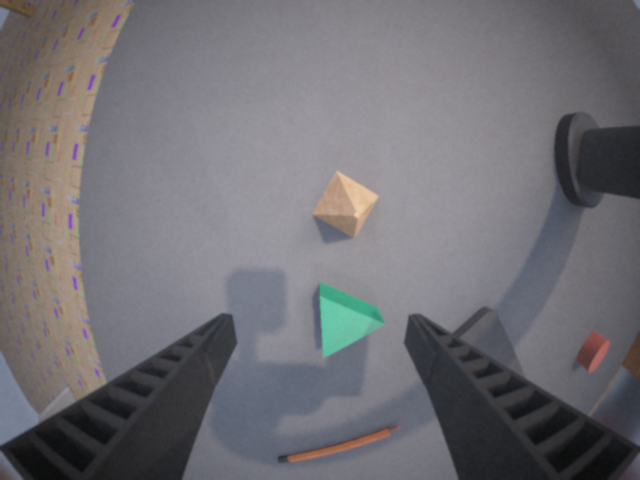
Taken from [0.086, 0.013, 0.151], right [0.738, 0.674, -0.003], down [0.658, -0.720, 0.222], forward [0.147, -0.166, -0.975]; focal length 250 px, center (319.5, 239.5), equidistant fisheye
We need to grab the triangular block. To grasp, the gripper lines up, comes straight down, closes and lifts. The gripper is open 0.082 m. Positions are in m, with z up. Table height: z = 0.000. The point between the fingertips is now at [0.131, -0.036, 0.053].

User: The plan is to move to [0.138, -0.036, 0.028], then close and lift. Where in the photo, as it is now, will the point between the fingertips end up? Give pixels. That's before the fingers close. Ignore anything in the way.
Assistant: [330, 313]

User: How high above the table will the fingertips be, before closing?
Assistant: 0.028 m

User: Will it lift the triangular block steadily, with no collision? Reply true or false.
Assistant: false

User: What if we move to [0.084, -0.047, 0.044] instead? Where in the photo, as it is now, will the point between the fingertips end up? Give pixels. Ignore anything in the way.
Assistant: [233, 278]

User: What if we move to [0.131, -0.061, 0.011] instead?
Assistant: [294, 319]

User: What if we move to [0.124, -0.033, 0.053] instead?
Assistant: [315, 320]
